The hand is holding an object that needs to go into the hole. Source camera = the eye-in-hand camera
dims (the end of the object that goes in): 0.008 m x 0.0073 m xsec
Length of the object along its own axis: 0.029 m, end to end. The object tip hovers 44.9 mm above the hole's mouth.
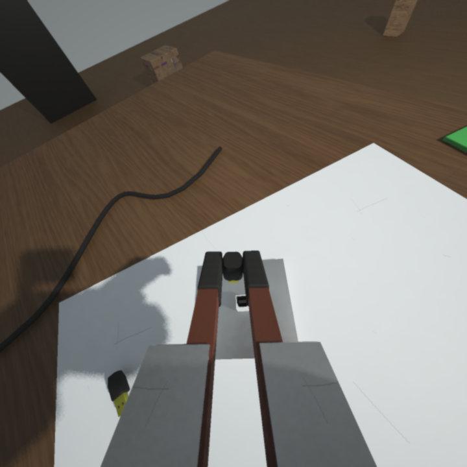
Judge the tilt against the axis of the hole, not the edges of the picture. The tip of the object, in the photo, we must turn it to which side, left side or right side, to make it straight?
right
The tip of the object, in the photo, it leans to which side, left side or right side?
left
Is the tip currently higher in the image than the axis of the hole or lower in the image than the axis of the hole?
higher
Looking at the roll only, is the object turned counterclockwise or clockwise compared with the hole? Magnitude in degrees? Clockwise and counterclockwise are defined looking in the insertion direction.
1 degree clockwise
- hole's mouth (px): (242, 301)
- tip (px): (233, 277)
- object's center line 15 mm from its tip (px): (232, 269)
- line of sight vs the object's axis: 18 degrees
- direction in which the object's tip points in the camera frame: [0.01, 0.52, 0.85]
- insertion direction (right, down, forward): [0.16, 0.50, 0.85]
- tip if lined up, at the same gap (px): (233, 287)
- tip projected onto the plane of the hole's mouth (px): (241, 293)
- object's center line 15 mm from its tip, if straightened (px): (228, 269)
